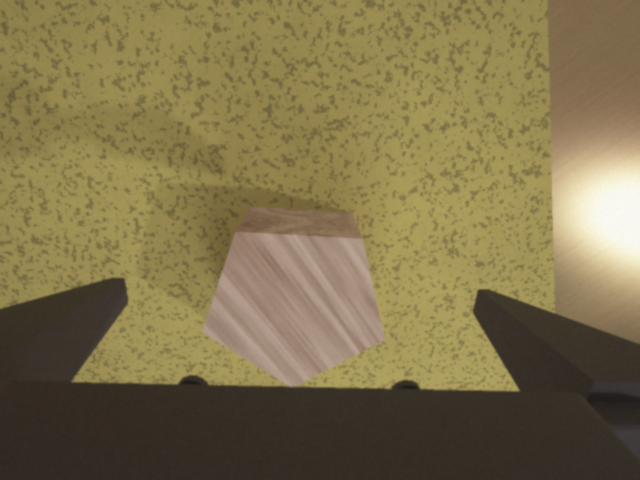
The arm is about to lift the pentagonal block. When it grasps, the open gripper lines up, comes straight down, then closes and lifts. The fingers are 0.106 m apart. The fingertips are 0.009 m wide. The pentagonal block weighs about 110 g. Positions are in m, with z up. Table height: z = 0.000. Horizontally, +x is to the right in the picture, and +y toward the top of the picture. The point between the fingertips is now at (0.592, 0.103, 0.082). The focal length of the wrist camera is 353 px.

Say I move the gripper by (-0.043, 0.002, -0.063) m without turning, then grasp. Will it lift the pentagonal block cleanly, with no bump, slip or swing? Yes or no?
No
